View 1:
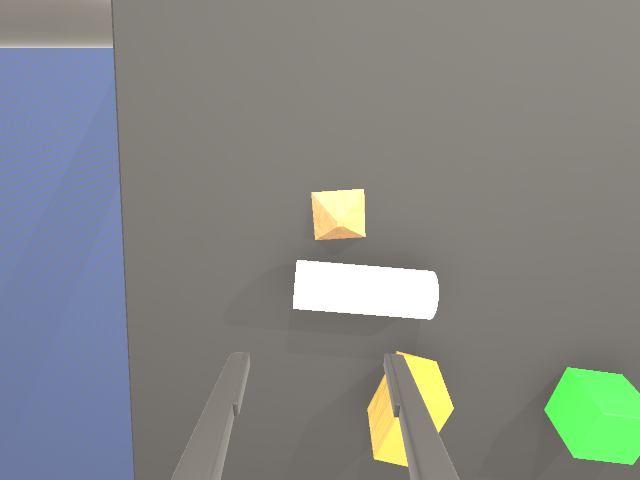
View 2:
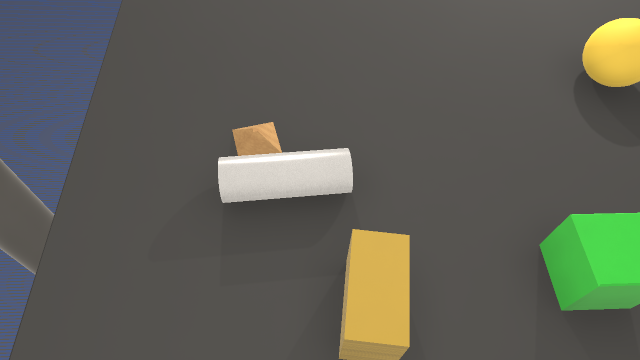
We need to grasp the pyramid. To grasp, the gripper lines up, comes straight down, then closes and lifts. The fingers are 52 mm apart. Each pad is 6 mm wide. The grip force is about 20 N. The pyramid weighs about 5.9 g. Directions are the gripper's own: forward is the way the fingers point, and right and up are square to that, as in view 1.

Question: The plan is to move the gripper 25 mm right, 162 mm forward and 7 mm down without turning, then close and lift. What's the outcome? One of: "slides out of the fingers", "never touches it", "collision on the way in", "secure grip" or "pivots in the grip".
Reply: slides out of the fingers

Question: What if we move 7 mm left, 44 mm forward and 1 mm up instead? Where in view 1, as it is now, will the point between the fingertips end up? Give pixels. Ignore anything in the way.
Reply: (303, 294)

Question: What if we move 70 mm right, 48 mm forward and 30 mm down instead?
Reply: (449, 341)

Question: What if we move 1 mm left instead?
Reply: (315, 358)

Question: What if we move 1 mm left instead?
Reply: (313, 358)
